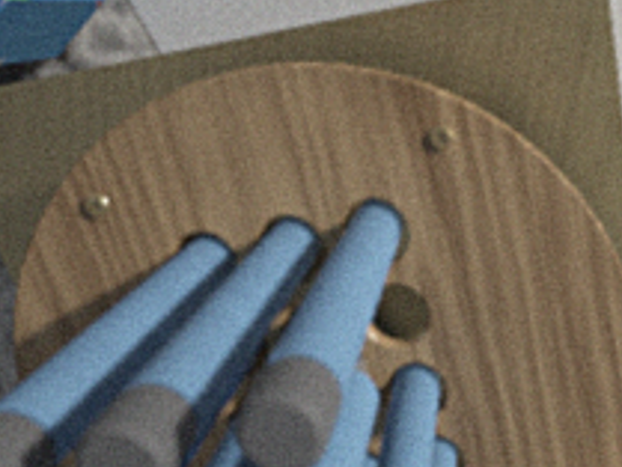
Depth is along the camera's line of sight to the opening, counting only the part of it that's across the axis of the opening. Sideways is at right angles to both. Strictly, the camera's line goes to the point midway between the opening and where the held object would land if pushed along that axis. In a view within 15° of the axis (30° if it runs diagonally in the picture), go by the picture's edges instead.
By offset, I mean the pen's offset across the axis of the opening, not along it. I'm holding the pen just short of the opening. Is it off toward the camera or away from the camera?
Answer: It's off toward the camera.

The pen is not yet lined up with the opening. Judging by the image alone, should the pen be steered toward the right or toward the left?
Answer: Toward the right

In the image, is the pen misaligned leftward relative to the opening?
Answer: Yes

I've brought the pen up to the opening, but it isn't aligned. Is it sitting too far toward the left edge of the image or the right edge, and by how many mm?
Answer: The left edge, 4.3 mm
